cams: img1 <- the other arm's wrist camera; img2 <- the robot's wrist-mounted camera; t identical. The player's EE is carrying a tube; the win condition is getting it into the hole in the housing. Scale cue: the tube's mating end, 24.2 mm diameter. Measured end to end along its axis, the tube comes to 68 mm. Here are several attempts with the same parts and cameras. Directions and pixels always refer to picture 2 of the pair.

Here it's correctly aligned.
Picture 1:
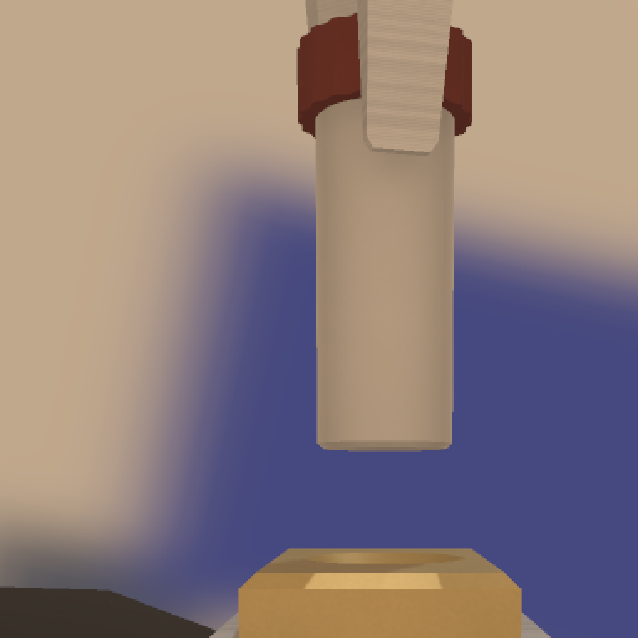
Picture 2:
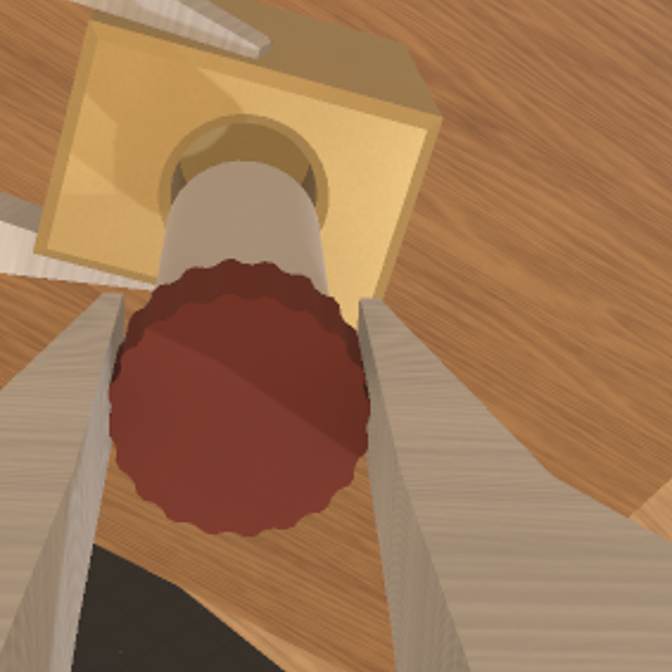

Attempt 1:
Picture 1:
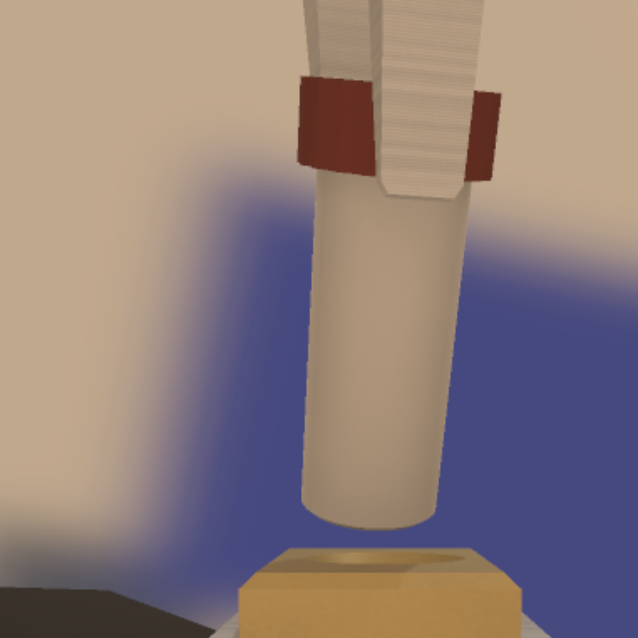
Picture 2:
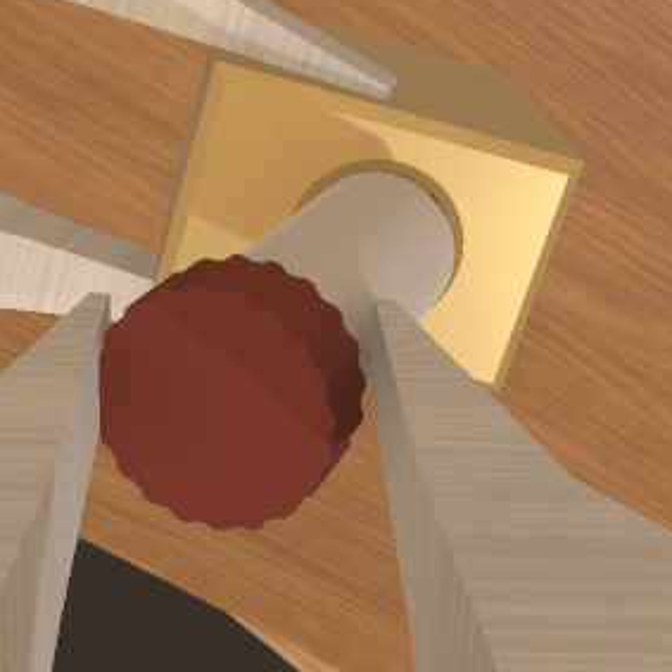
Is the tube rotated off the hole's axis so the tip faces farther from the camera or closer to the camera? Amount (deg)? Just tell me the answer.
7° farther

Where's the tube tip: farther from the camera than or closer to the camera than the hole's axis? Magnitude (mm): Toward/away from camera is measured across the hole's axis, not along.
2.9 mm closer
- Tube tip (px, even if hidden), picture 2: [379, 246]
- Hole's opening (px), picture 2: [373, 245]
